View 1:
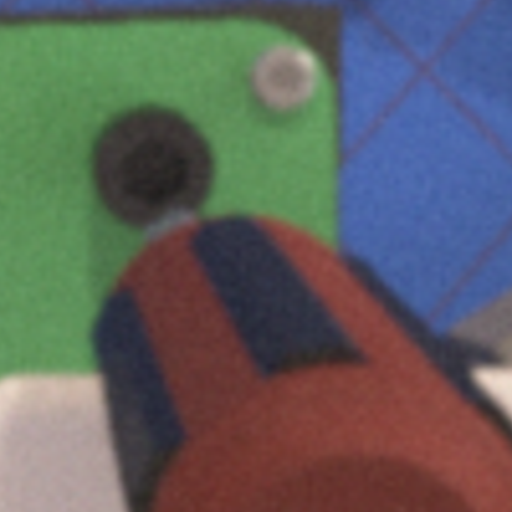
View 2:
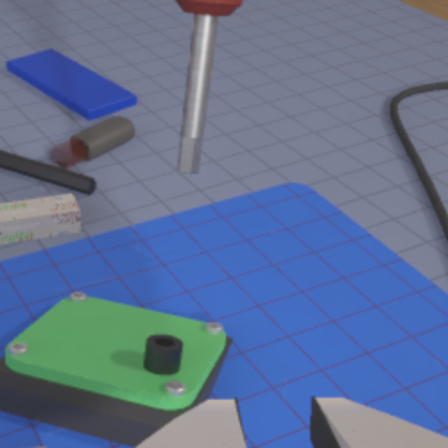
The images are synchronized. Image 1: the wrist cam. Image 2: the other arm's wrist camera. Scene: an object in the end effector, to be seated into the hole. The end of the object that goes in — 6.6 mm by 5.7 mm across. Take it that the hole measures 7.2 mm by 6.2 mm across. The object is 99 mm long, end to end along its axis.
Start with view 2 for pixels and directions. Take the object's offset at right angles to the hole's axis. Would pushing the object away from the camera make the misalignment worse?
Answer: Yes
